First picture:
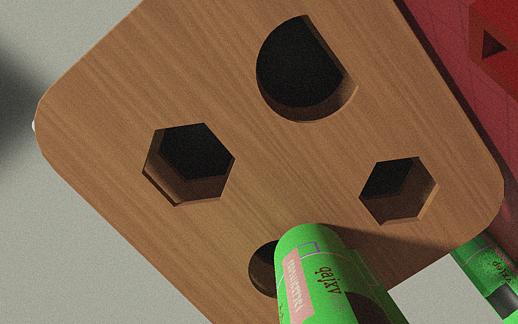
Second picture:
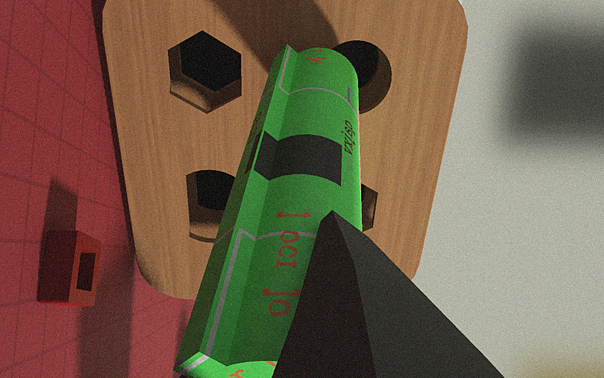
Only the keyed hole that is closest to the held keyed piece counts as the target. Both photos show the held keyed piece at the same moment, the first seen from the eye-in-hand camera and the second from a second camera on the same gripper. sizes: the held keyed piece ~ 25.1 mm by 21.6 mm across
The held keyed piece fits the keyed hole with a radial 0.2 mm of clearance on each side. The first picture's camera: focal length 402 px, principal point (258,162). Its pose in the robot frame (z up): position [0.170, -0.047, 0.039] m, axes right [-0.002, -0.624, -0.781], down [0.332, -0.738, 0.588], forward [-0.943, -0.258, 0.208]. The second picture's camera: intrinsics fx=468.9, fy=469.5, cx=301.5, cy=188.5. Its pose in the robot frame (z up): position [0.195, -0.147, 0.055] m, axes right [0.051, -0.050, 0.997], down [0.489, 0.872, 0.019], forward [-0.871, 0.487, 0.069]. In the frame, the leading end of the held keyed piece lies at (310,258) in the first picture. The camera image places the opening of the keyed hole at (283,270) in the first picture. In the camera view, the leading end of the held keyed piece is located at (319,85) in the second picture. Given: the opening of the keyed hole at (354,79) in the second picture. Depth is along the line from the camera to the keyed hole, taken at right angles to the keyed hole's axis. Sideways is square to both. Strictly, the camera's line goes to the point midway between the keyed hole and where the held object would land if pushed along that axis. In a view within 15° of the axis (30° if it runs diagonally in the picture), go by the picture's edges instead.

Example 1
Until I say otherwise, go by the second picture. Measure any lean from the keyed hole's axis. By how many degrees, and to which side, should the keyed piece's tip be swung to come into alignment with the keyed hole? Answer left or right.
10 degrees, left
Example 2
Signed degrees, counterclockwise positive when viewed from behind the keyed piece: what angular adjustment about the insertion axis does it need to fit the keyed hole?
+39
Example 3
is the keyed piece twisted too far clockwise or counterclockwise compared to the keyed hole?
clockwise
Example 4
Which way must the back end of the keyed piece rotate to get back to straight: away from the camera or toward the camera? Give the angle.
Toward the camera, 5°
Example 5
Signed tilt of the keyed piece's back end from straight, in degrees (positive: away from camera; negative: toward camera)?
+5°
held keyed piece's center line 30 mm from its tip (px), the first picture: (326,308)
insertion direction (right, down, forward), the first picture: [0.00, -0.33, 0.94]
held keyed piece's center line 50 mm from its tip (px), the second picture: (305,197)
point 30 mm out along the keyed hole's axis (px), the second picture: (373,116)
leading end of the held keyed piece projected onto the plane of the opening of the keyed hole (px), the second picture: (317,80)
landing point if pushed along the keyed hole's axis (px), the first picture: (308,250)
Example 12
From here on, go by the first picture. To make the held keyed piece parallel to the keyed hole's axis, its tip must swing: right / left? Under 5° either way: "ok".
ok
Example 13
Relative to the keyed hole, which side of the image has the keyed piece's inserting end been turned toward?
Left
